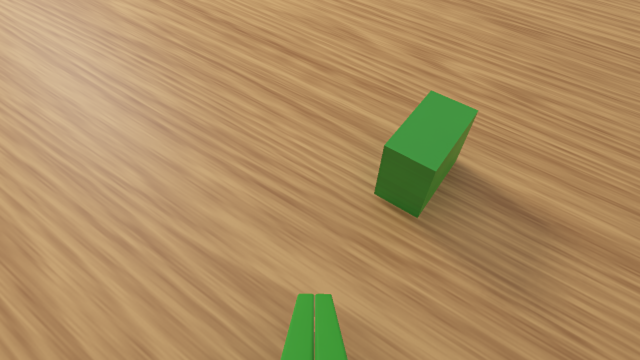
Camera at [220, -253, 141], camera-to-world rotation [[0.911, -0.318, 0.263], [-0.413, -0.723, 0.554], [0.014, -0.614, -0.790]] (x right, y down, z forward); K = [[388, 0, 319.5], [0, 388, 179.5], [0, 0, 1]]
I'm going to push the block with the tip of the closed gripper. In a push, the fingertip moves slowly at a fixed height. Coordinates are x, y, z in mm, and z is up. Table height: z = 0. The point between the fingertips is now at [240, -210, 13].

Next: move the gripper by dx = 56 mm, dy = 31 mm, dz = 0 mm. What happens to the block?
It slides along with almost no turn.

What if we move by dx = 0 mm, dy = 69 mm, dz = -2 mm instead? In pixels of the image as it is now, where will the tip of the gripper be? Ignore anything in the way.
[251, 163]

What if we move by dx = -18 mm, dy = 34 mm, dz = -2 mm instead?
[234, 241]

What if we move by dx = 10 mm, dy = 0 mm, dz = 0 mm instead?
[342, 289]
